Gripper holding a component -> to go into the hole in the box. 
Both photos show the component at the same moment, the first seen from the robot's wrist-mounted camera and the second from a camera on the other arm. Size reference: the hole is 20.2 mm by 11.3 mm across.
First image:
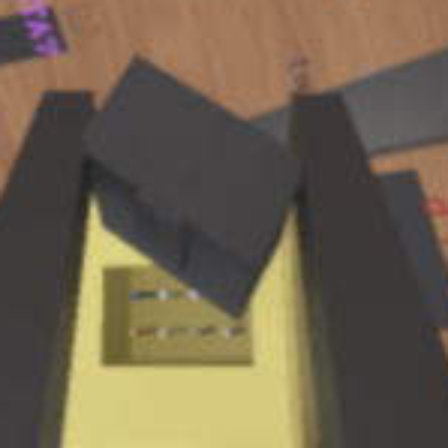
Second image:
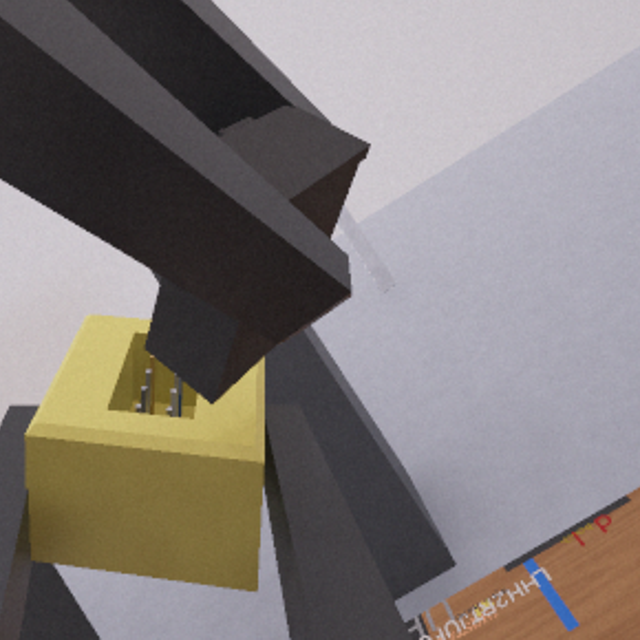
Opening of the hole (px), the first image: [175, 314]

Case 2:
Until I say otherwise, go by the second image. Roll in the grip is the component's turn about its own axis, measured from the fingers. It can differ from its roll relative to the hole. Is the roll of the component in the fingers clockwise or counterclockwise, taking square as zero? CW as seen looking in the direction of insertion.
Clockwise

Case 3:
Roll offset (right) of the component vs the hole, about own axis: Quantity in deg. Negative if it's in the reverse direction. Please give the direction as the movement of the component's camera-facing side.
-31

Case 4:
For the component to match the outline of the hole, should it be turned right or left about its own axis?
Right
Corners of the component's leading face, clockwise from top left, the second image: [143, 350], [234, 281], [297, 326], [211, 407]

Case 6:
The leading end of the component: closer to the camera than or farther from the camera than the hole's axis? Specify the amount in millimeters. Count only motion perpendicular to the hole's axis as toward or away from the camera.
Closer, 5.5 mm
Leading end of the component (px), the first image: [191, 232]
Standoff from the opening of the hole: 8.7 mm
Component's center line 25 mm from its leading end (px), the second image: [273, 182]
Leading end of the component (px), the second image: [224, 337]
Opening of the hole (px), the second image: [160, 371]
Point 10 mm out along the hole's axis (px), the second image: [162, 305]
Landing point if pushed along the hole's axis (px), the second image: [221, 397]
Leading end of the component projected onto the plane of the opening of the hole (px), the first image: [209, 235]

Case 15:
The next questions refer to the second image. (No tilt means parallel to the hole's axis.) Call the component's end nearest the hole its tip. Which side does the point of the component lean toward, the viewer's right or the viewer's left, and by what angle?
The viewer's left, 11°

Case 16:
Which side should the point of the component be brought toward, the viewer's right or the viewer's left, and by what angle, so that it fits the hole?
The viewer's right, 11°
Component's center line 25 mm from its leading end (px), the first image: [192, 167]

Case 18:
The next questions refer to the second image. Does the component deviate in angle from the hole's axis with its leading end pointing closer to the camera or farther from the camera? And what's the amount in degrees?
Farther, 17°

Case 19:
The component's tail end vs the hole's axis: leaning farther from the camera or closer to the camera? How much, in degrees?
Closer, 17°
